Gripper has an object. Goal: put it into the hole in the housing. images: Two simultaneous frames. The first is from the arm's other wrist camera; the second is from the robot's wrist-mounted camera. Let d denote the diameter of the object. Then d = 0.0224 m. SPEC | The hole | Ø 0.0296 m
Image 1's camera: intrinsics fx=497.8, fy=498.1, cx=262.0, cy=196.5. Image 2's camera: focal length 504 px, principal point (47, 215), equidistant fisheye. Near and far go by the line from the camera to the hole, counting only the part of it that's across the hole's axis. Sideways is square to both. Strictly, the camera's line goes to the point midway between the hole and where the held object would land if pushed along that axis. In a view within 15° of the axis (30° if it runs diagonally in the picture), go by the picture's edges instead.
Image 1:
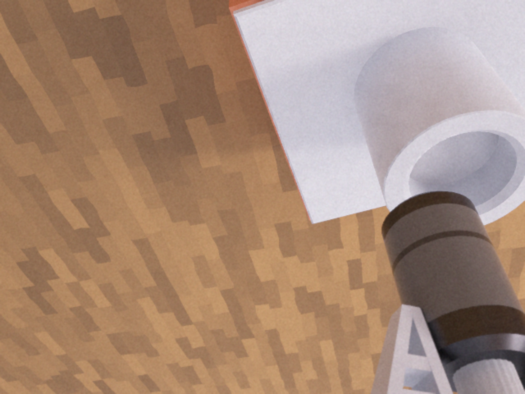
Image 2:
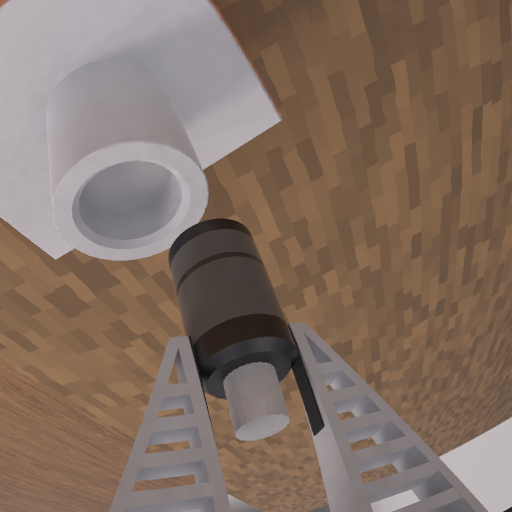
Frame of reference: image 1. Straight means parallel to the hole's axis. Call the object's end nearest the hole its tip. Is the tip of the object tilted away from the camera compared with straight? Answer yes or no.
no

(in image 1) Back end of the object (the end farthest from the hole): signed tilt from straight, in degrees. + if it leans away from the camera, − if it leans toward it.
3.4°

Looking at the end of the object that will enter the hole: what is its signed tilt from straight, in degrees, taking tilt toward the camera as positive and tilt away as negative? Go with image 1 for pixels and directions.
3.4°

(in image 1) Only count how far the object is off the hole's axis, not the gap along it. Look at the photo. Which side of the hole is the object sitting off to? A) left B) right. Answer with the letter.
A

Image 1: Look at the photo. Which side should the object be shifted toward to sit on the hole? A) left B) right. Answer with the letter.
B

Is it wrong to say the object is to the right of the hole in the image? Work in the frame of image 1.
Yes

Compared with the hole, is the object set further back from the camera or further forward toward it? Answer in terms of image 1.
Further forward

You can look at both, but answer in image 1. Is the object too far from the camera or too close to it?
Too close to the camera, by 12.1 mm.

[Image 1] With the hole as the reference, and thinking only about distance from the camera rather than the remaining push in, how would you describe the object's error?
Closer to the camera than the target
